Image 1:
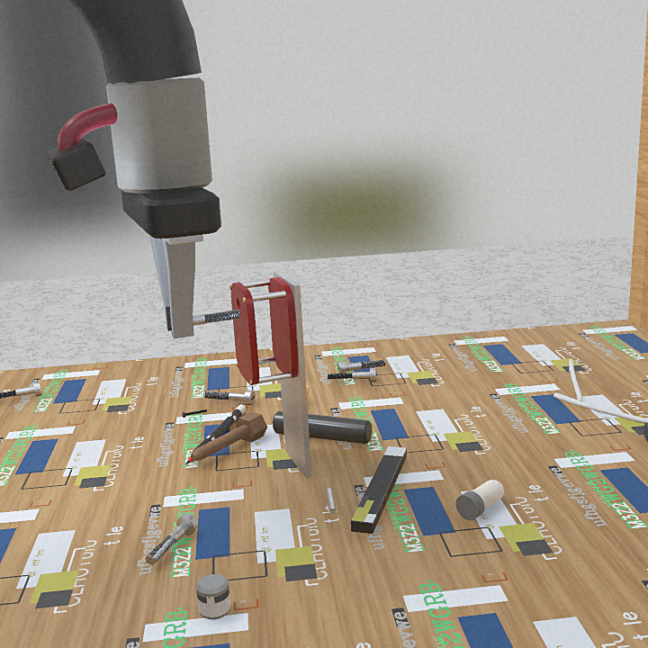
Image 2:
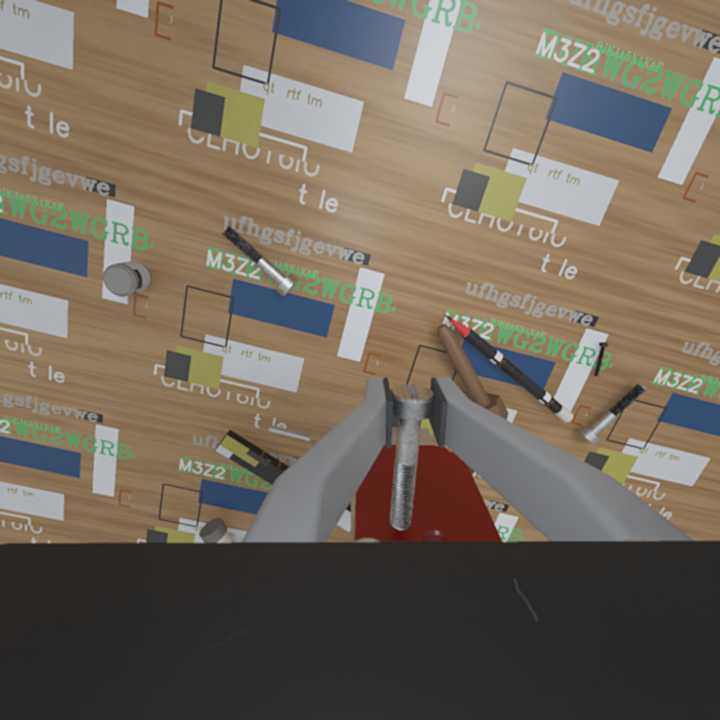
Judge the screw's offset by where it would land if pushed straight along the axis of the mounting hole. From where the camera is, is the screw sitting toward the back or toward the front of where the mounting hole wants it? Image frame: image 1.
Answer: front
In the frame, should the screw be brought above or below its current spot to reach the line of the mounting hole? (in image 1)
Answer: Above
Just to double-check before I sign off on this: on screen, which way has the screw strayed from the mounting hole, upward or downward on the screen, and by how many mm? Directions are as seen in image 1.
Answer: Downward, 8.5 mm
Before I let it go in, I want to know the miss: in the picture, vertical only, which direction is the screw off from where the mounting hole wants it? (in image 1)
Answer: Down
